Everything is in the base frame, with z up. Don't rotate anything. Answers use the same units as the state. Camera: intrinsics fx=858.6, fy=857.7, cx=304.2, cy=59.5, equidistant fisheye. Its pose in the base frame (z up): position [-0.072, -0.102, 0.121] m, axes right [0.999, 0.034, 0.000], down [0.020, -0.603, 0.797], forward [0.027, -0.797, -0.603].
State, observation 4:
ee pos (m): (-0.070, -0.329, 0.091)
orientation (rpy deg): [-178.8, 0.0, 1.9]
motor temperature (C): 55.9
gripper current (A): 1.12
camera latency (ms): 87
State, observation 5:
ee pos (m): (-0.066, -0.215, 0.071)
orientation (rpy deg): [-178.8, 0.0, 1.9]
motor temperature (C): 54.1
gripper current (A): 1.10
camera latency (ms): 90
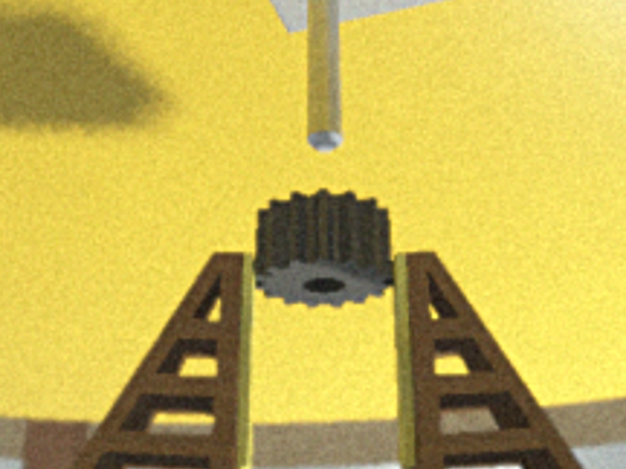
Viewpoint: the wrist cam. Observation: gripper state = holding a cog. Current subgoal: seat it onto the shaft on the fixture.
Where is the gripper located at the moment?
(-0.066, -0.215, 0.071)
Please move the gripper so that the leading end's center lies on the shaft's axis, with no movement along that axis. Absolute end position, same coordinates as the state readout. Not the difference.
(-0.066, -0.212, 0.071)
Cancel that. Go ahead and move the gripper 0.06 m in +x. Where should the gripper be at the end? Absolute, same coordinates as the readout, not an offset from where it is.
(-0.006, -0.215, 0.071)
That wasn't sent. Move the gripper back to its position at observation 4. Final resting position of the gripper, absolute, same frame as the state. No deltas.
(-0.070, -0.329, 0.091)
